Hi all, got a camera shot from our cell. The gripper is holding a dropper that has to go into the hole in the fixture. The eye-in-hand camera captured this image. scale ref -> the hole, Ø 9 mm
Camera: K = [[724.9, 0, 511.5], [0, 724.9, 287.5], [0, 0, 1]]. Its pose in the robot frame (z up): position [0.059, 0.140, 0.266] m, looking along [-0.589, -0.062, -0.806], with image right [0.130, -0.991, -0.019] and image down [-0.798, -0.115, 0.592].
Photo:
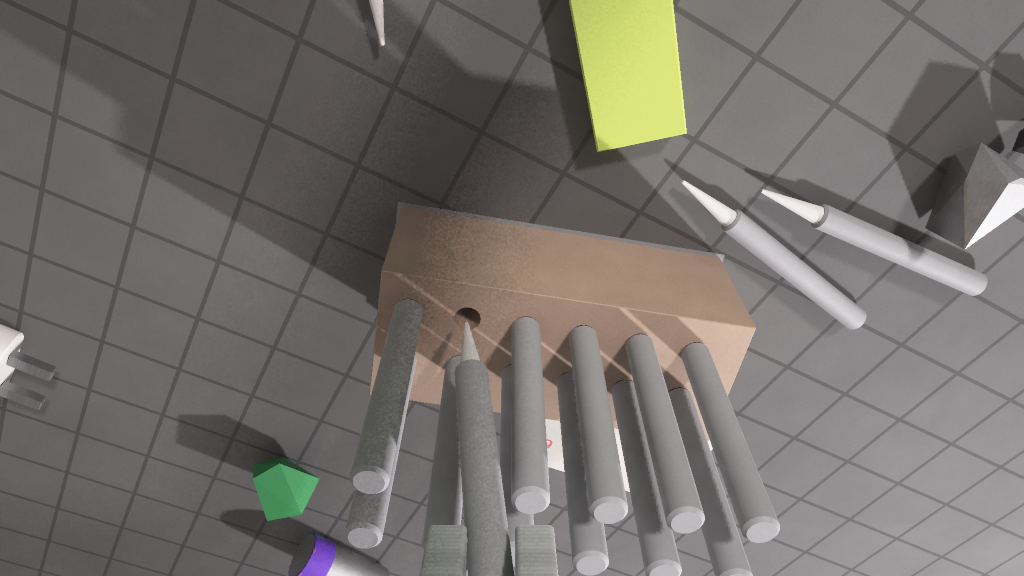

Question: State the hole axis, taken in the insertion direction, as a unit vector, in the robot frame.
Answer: [-0.10, 0.00, -0.99]
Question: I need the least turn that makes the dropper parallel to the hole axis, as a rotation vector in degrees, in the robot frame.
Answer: [-6, -1, 1]
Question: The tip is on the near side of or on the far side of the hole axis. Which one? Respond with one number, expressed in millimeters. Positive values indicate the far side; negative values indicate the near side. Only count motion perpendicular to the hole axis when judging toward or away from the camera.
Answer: -4.4
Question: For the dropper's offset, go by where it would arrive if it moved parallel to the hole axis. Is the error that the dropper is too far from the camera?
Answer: No
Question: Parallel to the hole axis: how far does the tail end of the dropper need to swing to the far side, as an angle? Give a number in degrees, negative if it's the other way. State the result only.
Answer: 1
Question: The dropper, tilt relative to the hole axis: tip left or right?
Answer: Left
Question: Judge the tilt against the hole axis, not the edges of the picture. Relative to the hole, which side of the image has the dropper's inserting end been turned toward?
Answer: Left
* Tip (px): (466, 323)
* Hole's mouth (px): (467, 318)
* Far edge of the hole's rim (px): (466, 329)
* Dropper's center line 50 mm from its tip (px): (476, 426)
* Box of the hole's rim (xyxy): [454, 307, 480, 329]
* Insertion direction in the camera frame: [0.00, -0.51, 0.86]
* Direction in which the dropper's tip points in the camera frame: [-0.11, -0.50, 0.86]
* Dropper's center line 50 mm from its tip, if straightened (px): (456, 426)
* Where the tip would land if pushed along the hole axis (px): (468, 307)
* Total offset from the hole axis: 4.4 mm
